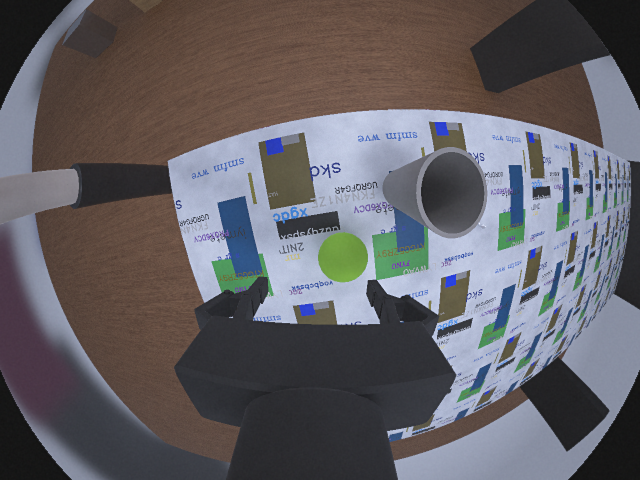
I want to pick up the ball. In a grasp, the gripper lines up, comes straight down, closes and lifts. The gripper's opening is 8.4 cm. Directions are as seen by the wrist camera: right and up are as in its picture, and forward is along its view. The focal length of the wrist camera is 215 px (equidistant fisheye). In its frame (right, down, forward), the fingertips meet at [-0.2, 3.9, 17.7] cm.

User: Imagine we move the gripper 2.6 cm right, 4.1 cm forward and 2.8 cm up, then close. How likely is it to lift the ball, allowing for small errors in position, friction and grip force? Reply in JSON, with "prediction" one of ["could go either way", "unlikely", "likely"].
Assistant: {"prediction": "likely"}

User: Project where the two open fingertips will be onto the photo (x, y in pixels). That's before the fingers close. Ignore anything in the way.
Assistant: [302, 250] and [383, 251]
